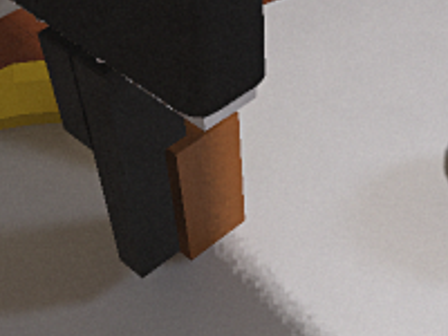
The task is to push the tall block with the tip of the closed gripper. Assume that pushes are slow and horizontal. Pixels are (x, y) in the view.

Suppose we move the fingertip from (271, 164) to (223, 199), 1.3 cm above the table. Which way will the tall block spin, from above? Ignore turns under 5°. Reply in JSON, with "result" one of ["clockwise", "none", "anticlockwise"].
{"result": "none"}
